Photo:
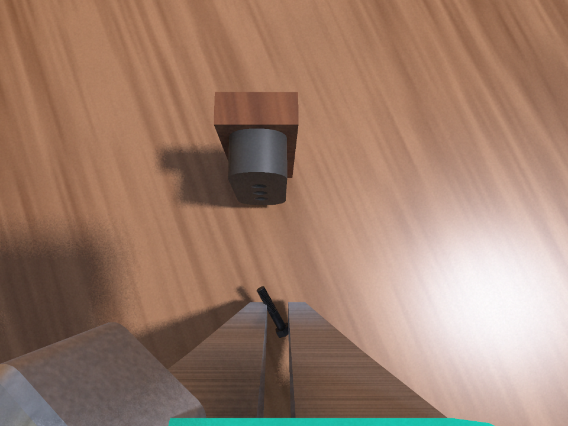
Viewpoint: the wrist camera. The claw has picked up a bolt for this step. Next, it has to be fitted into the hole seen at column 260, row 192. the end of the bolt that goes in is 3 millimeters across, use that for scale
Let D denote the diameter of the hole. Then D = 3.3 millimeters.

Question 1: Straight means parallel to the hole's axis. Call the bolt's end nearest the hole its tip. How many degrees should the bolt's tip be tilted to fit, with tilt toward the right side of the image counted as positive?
28.4°

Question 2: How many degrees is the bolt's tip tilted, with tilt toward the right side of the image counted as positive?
-28.4°

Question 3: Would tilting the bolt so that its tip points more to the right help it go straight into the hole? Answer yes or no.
yes

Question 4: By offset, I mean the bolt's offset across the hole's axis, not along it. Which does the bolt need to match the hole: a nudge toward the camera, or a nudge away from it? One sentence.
It needs a nudge toward the camera.

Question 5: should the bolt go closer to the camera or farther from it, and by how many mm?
closer to the camera, 10.4 mm

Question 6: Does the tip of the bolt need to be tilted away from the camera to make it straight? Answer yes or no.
yes
